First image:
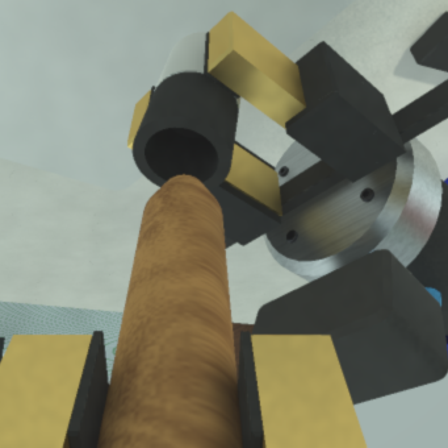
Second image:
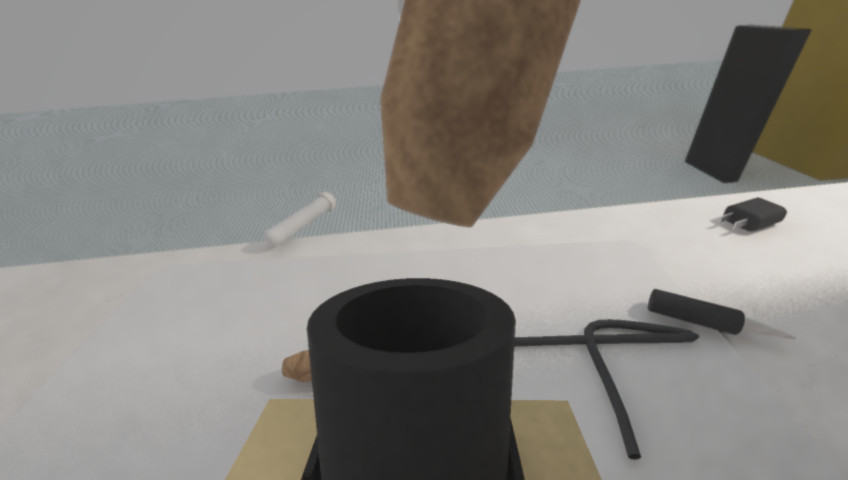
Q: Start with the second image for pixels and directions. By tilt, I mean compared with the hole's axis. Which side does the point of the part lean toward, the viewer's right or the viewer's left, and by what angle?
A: The viewer's left, 17°
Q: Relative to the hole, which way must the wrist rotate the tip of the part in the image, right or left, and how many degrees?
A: Right, 17 degrees
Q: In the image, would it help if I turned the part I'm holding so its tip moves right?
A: Yes
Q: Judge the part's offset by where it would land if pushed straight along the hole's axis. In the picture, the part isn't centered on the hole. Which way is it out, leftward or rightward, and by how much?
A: Rightward, 2 mm
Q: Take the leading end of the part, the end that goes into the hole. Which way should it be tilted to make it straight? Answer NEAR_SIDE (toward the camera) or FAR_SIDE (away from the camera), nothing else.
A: FAR_SIDE
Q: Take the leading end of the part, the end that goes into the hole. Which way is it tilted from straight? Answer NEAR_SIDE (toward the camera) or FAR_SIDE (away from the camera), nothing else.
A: NEAR_SIDE
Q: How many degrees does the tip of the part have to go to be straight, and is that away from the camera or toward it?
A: 2°, away from the camera
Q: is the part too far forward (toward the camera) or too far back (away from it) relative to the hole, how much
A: too far forward, 2 mm
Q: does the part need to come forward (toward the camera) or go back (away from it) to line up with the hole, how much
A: back, 2 mm
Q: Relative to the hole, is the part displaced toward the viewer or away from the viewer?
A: Toward the viewer
